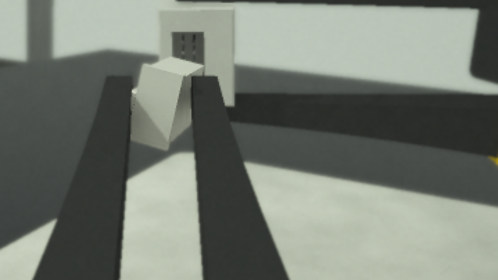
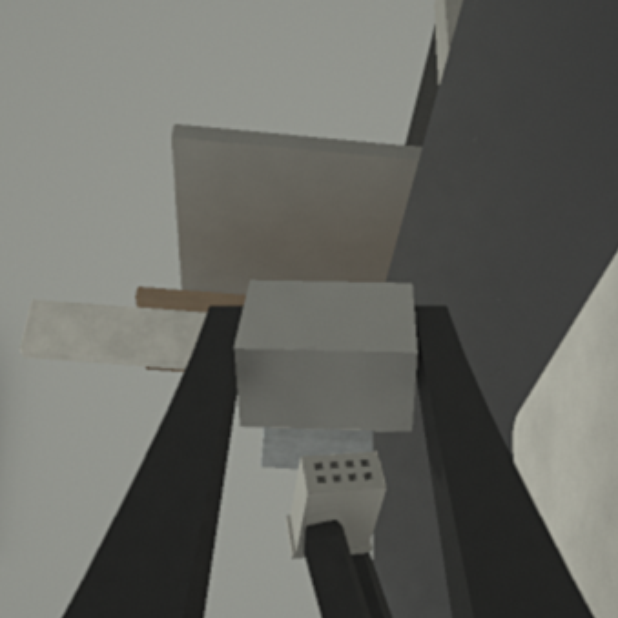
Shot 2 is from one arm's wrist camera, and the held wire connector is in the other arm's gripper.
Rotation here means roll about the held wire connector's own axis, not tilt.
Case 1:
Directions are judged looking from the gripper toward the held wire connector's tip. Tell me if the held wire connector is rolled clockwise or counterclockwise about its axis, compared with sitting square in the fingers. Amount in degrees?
clockwise, 13 degrees
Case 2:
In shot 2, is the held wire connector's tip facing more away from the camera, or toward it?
toward
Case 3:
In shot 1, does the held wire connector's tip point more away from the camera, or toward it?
away
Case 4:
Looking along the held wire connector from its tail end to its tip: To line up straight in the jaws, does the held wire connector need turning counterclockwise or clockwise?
counterclockwise
